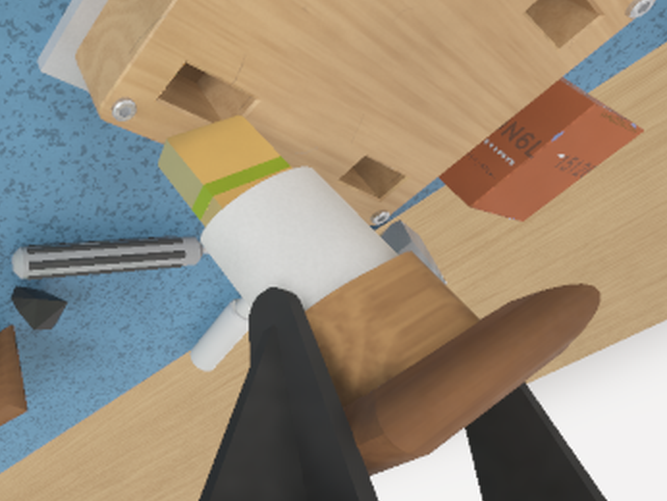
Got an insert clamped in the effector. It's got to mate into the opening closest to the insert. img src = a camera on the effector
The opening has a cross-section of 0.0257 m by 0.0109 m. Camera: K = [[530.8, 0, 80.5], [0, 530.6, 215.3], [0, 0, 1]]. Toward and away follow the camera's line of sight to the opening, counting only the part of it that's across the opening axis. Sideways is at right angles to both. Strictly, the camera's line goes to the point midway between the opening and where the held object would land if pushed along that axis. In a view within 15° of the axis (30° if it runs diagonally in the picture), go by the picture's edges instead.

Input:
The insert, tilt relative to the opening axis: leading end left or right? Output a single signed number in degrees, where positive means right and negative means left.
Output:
-8
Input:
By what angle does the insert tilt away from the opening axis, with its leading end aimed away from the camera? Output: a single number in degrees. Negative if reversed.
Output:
-16
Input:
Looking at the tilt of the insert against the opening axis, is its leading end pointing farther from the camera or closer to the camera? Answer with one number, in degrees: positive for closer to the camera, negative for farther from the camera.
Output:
16
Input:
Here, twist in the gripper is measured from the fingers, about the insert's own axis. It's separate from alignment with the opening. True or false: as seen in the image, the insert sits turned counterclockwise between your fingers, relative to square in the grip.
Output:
True
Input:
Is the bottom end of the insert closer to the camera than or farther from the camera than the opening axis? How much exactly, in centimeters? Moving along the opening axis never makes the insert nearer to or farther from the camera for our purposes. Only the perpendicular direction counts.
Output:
Farther, 0.4 cm
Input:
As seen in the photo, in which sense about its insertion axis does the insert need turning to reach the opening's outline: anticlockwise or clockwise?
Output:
clockwise
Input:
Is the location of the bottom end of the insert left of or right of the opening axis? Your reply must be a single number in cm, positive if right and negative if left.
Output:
-0.7
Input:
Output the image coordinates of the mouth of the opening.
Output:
[209, 100]
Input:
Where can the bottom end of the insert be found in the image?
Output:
[198, 138]
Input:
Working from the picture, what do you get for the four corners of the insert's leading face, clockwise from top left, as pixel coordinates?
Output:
[166, 137], [238, 115], [227, 139], [158, 162]
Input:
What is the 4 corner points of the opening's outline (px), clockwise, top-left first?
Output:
[186, 64], [257, 100], [229, 132], [159, 100]
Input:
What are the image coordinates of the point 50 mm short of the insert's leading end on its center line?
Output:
[336, 297]
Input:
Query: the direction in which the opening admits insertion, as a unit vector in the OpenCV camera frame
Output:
[-0.23, -0.71, 0.67]
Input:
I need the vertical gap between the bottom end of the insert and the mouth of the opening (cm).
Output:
0.6 cm
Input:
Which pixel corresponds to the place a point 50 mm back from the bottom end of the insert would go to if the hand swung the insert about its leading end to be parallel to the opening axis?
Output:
[295, 297]
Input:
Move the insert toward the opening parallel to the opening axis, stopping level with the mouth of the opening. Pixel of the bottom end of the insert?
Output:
[190, 125]
